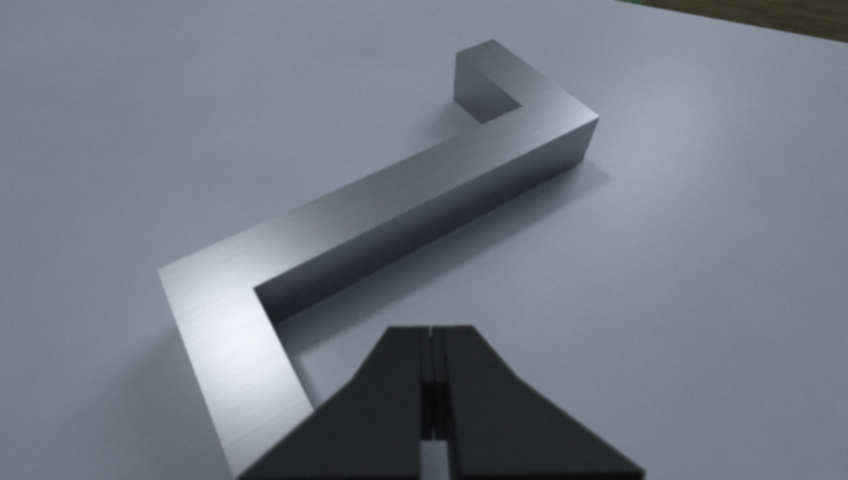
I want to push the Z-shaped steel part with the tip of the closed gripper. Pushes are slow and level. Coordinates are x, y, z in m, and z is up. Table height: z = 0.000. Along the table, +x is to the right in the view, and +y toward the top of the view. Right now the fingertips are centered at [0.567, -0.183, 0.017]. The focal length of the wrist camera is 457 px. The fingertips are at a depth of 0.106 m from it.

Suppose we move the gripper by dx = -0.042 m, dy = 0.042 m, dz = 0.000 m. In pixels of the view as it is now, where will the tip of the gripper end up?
[281, 213]

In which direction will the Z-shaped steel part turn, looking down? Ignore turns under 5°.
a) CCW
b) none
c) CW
c
